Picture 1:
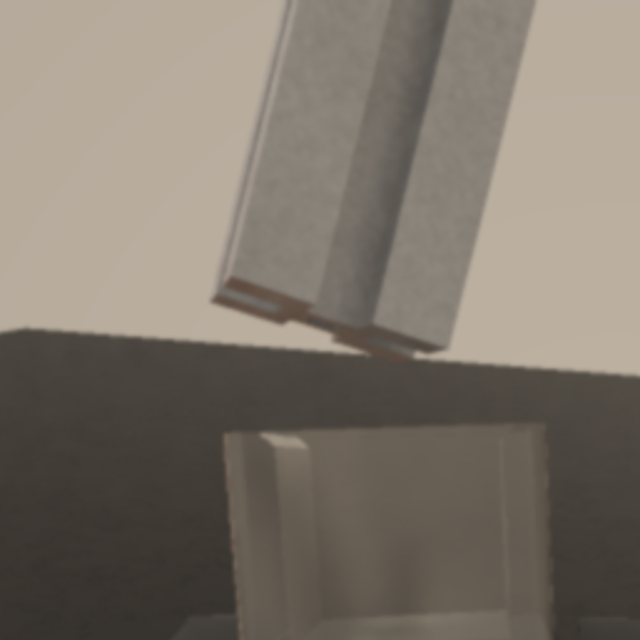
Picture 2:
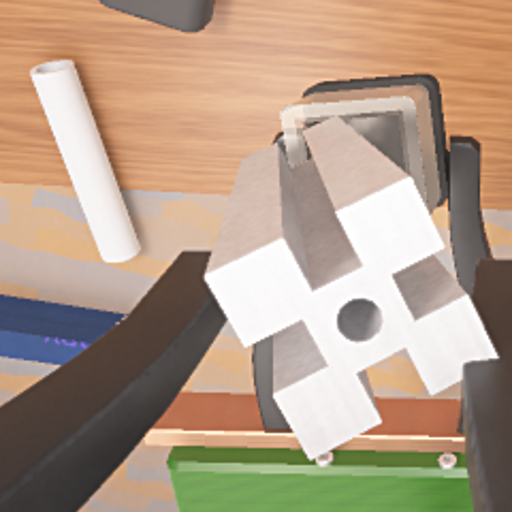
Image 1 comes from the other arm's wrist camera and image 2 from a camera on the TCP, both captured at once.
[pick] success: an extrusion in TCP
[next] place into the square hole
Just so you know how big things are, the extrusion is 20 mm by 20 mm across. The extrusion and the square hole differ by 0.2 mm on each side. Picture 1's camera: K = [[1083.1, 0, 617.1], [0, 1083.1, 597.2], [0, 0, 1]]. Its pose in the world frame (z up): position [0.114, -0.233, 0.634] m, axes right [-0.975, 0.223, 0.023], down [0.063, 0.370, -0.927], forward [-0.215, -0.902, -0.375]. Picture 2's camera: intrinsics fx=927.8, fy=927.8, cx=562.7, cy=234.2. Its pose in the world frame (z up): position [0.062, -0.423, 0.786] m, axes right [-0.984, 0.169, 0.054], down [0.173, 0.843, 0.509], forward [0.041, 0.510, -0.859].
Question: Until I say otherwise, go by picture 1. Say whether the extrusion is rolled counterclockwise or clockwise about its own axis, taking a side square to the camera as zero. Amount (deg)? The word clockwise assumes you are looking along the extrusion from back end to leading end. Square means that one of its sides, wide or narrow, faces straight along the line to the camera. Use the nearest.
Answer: Counterclockwise, 9°
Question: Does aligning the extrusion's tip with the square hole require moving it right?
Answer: Yes
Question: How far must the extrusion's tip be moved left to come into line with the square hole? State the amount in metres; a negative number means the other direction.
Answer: -0.0064
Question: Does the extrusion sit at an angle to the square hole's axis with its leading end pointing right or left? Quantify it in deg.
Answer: Left, 17°
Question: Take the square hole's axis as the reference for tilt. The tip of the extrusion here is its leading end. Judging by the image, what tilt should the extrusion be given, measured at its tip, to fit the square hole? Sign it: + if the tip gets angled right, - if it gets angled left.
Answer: 17°
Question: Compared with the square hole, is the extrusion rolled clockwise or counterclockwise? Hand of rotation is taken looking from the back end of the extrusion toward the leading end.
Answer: Counterclockwise
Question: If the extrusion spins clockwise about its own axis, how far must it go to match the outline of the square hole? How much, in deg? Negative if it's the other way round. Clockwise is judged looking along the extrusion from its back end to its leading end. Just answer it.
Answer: 18
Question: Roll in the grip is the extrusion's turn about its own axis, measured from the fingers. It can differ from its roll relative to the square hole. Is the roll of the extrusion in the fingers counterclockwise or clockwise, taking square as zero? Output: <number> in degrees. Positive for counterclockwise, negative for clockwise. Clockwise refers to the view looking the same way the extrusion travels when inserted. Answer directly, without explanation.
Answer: 26
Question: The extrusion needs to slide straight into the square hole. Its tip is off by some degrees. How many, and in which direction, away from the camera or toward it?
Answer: 2 degrees, toward the camera.
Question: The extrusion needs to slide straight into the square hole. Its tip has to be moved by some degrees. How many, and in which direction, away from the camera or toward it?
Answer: 2 degrees, away from the camera.
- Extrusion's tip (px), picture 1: x=324, y=324
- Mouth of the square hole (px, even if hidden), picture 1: x=397, y=432
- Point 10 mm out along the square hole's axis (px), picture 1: x=391, y=330
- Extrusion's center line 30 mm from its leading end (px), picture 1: x=398, y=25
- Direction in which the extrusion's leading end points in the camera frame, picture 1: [-0.25, 0.97, 0.02]
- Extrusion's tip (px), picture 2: x=313, y=181
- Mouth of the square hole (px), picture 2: x=356, y=167
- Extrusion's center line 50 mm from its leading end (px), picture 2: x=326, y=221
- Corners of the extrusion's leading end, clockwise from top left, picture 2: x=242, y=158, x=336, y=115, x=380, y=204, x=290, y=247
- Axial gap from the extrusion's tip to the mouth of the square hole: 0.0106 m
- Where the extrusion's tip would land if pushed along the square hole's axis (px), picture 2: x=325, y=170
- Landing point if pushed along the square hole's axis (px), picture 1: x=331, y=434
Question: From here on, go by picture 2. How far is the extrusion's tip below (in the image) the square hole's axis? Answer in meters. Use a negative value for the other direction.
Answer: 0.0007
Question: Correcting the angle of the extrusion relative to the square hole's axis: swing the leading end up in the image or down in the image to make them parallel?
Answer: Up
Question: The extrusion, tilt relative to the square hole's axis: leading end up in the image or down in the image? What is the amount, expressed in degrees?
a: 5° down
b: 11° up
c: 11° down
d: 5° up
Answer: a
